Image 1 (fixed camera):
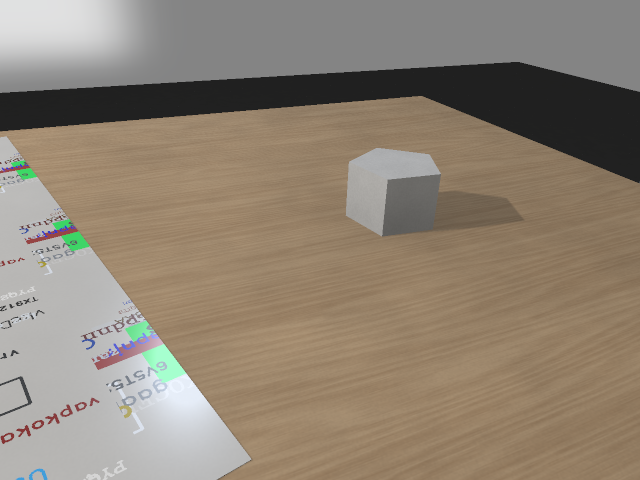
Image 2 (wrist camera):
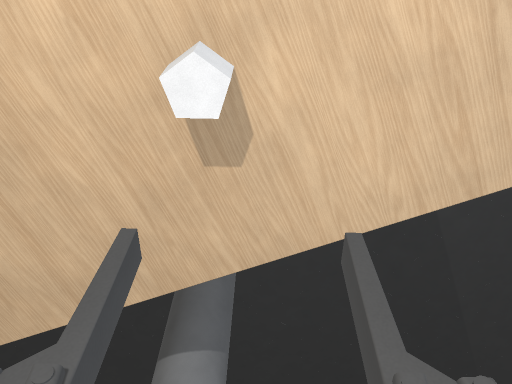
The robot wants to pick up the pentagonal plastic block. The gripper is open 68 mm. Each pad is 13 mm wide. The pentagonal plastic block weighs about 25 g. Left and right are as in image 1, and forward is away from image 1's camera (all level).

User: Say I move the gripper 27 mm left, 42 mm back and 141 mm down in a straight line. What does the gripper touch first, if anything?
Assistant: Nothing
